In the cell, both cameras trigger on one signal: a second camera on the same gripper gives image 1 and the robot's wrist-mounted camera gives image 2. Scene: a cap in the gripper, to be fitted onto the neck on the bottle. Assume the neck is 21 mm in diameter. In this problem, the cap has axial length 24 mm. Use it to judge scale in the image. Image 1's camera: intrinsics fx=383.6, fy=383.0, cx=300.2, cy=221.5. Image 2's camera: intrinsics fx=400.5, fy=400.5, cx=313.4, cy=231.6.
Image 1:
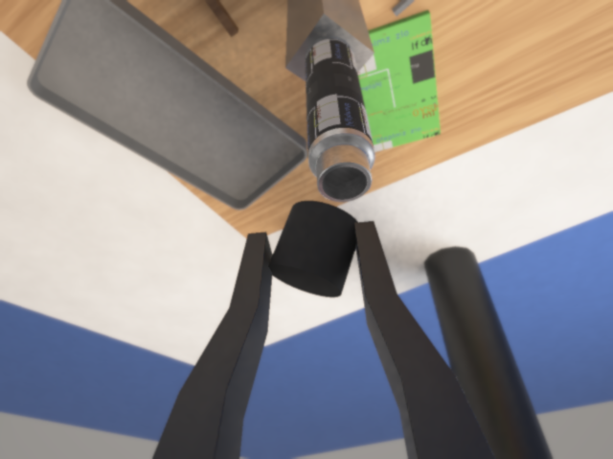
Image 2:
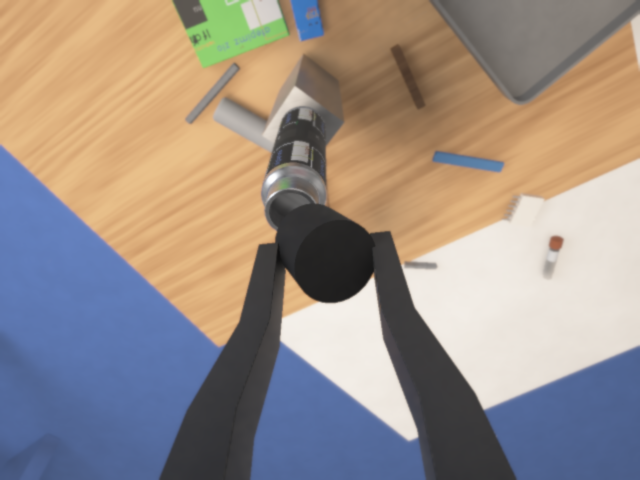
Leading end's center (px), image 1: (326, 219)
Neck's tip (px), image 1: (344, 183)
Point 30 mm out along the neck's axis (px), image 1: (352, 246)
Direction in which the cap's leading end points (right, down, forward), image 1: [0.33, -0.86, 0.39]
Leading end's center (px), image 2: (311, 239)
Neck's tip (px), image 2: (291, 213)
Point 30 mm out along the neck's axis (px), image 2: (285, 260)
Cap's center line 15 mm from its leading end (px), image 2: (326, 253)
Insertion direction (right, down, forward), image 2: [0.02, -0.54, 0.84]
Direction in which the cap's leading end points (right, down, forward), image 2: [-0.32, -0.26, 0.91]
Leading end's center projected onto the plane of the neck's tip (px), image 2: (312, 213)
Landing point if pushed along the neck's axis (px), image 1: (323, 184)
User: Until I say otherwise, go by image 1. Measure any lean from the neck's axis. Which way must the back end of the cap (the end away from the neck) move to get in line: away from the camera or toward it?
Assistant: Toward it
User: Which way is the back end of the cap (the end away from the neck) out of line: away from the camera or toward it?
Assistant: Away from the camera
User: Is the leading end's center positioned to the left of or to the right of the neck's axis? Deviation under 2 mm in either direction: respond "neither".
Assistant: Left
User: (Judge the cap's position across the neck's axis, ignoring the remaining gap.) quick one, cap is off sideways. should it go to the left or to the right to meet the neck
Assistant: to the right
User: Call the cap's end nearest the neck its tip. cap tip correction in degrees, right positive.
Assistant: -22
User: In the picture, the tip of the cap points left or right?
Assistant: right
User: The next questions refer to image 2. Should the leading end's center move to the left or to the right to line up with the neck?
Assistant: Left
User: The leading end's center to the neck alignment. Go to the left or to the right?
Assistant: Left
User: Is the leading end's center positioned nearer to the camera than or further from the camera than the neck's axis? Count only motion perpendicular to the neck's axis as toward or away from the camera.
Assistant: Nearer
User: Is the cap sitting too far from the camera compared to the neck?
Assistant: No
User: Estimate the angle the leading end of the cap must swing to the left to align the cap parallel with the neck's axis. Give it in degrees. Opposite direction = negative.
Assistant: -18
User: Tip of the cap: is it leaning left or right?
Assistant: Left.
